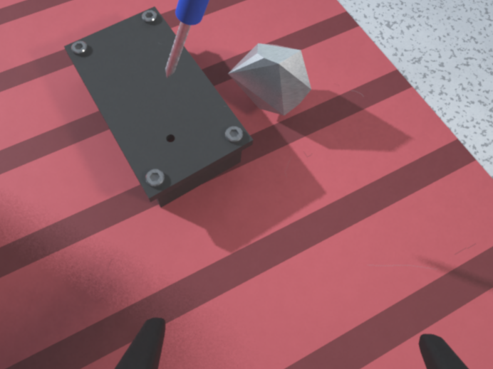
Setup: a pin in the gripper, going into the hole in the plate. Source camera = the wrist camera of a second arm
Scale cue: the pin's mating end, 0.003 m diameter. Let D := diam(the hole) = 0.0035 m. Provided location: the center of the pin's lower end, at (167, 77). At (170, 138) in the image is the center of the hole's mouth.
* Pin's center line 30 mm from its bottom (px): (187, 18)
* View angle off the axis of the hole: 28°
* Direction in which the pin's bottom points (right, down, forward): [-0.26, 0.48, 0.84]
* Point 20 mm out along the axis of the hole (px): (165, 112)
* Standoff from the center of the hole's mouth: 39.7 mm
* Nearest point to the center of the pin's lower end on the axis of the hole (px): (160, 81)
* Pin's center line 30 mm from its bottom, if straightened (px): (157, 13)
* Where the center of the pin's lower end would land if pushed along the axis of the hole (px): (176, 134)
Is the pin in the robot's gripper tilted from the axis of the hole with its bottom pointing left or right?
Left
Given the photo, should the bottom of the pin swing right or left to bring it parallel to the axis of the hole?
Right
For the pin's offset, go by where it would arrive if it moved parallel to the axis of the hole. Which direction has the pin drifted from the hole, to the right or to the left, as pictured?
It has drifted to the right.
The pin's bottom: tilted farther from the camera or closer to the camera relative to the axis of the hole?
Farther
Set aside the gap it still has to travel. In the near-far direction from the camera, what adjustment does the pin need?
Move it nearer the camera.
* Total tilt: 16°
